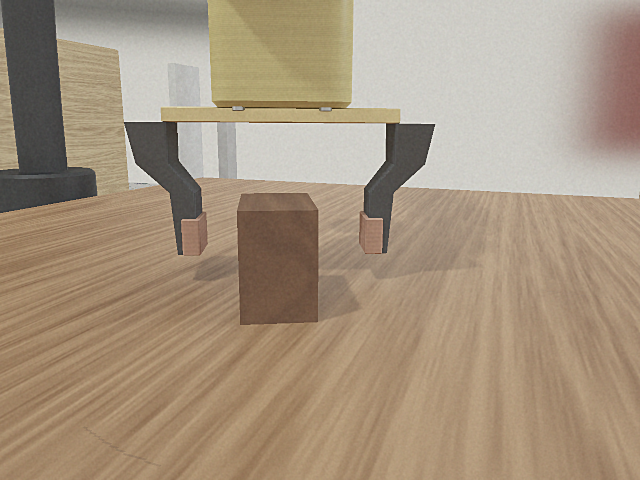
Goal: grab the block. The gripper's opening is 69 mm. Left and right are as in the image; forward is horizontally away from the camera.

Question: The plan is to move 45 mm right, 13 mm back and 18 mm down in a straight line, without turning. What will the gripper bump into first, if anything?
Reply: The block
